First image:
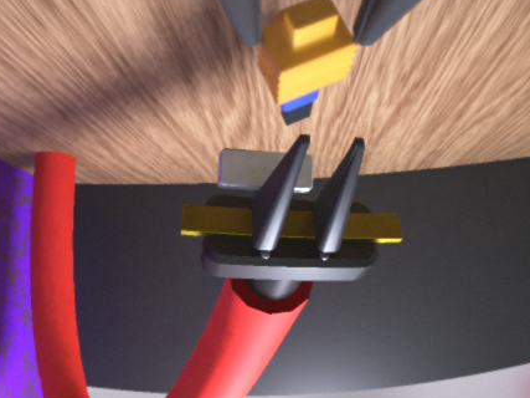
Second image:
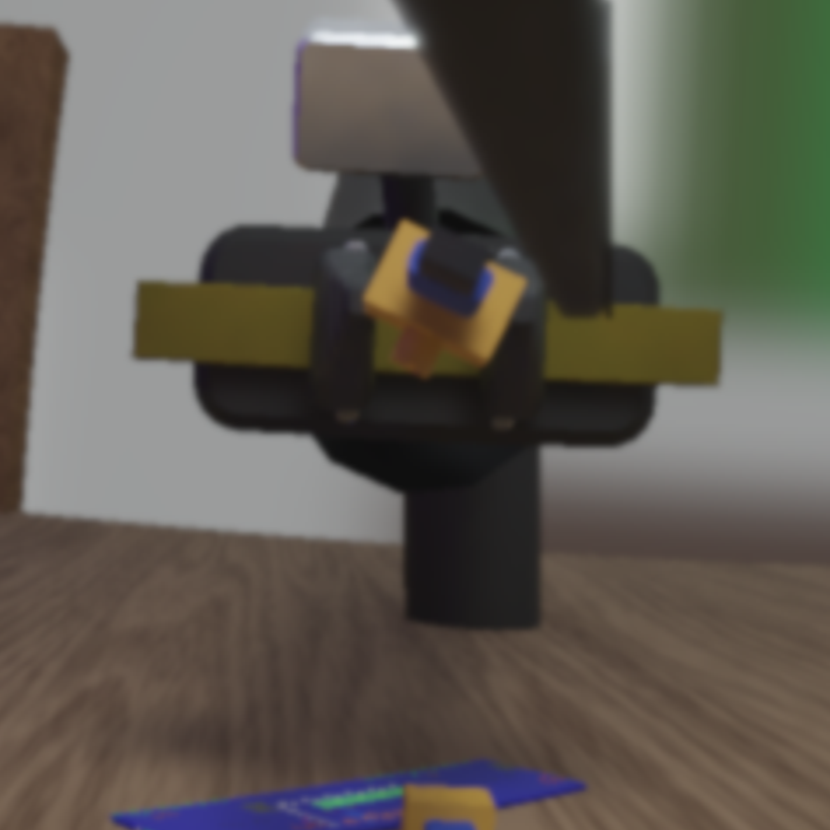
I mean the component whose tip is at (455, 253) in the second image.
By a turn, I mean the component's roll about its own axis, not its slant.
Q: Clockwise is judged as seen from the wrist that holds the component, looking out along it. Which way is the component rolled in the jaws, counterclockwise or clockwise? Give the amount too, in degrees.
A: Counterclockwise, 23°
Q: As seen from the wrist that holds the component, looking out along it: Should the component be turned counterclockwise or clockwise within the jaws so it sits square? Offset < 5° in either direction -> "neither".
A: Clockwise
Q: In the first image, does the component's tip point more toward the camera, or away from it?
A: Away
